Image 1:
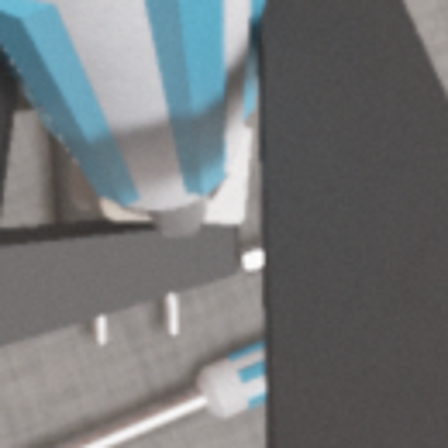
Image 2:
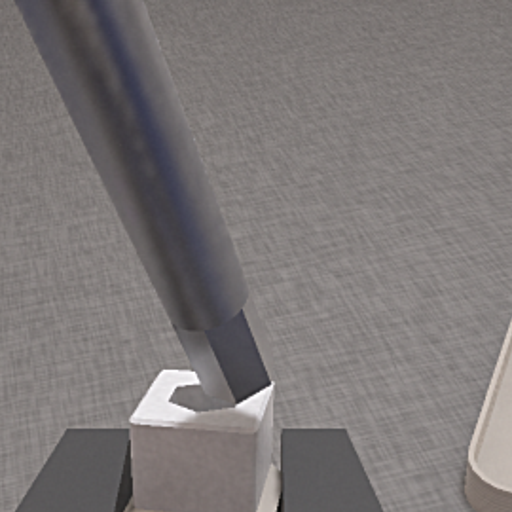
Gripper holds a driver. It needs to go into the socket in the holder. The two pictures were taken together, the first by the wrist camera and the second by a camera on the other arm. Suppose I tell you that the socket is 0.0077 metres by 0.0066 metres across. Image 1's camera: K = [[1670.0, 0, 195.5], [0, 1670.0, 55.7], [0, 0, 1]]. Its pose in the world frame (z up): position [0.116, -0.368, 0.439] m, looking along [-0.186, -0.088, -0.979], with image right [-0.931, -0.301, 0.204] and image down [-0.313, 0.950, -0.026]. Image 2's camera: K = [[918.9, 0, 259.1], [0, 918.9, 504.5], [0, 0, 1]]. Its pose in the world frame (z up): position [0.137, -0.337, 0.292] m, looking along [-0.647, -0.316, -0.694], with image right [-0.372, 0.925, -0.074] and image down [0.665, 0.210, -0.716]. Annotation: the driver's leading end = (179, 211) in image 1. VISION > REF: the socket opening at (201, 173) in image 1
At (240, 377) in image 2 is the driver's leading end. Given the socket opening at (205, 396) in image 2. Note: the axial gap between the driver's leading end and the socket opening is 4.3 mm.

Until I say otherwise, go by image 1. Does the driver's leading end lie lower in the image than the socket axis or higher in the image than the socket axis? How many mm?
lower, 5.2 mm
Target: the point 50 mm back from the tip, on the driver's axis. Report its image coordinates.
(163, 151)
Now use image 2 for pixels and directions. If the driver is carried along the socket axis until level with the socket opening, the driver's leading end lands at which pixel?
(240, 420)
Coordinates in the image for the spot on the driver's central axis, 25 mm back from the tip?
(140, 142)
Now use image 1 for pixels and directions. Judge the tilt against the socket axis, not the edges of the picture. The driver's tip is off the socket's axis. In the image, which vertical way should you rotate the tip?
Up
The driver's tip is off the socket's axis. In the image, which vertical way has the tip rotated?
Down
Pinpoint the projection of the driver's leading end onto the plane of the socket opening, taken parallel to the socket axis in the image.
(164, 206)
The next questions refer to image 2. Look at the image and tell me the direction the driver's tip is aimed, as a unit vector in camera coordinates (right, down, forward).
[0.26, 0.53, 0.80]
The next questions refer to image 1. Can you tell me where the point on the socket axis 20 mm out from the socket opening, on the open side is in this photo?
(280, 195)
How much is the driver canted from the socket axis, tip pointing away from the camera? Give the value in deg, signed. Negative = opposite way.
30
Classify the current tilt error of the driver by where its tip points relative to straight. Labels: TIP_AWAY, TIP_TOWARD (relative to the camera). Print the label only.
TIP_AWAY
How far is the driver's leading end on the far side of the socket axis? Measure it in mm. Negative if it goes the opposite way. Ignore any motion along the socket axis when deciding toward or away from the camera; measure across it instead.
-3.7
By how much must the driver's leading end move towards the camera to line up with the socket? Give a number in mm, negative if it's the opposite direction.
-3.7
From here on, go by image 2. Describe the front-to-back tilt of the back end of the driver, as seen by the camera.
Leaning toward the camera
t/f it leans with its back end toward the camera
true
